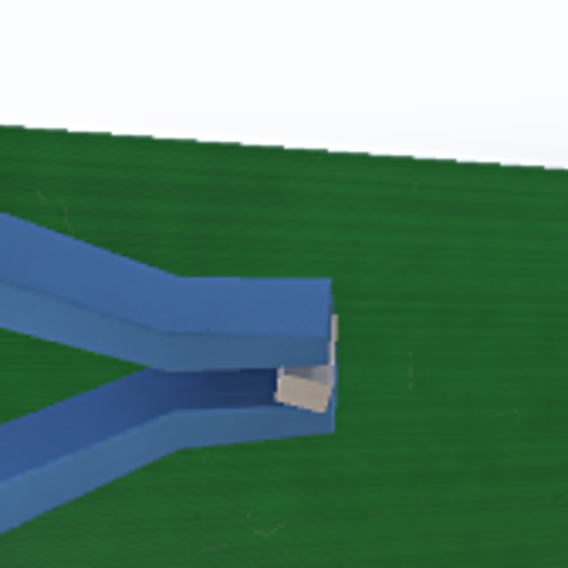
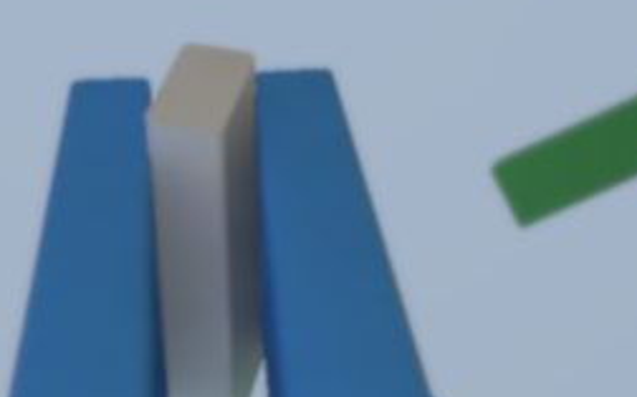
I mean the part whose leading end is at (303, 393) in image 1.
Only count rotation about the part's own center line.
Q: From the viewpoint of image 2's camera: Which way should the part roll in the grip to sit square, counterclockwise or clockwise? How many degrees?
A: 19 deg counterclockwise
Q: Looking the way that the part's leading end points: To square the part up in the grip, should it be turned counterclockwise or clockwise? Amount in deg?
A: 19 deg clockwise
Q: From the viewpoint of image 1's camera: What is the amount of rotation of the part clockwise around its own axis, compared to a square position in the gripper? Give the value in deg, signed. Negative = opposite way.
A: 19
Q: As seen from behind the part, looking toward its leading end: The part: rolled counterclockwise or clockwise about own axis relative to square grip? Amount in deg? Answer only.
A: 19 deg counterclockwise
